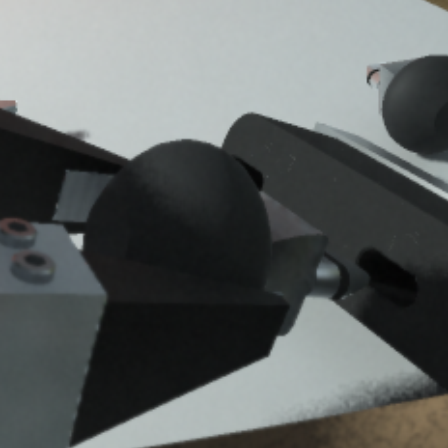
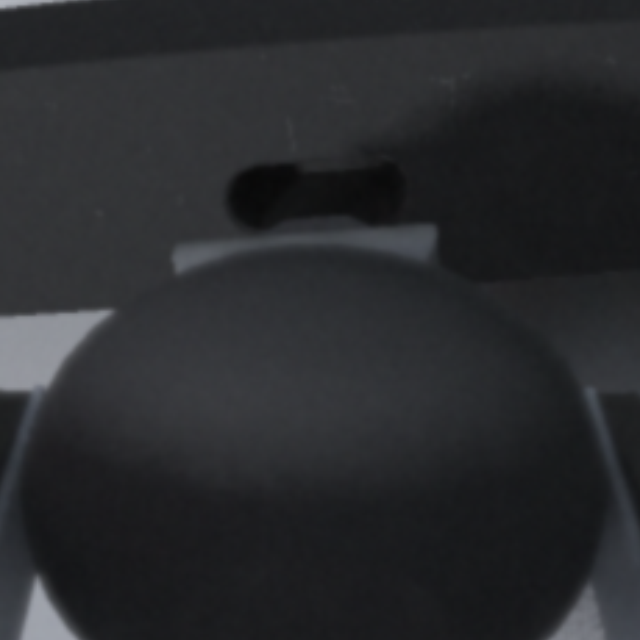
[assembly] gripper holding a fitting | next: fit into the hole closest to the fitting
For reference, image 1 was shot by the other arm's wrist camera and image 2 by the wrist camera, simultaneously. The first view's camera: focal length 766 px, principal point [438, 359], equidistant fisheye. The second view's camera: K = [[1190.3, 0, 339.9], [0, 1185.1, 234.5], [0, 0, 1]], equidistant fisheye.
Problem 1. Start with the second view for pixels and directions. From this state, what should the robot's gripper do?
It's lined up and straight, so push it straight in.
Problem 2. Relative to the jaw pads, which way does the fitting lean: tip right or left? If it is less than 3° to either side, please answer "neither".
neither
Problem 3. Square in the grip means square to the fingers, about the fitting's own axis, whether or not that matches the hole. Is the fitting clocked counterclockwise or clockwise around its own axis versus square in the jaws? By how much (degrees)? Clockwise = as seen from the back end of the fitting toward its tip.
counterclockwise, 5°
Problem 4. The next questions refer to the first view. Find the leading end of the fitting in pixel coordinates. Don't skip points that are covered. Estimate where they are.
[356, 273]
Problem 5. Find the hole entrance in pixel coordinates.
[385, 277]
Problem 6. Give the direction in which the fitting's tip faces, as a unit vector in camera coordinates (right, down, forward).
[0.61, 0.02, 0.79]
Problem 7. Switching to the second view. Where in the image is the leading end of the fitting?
[317, 232]
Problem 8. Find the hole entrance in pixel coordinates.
[317, 196]
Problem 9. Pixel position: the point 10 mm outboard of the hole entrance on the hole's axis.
[317, 231]
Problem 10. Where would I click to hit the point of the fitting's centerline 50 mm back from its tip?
[313, 522]
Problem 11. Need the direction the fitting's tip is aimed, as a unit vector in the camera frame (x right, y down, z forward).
[-0.01, -0.42, 0.91]
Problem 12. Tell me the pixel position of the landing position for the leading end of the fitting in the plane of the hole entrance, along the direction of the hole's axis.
[317, 197]
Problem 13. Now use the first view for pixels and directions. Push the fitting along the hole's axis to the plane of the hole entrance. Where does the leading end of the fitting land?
[384, 278]
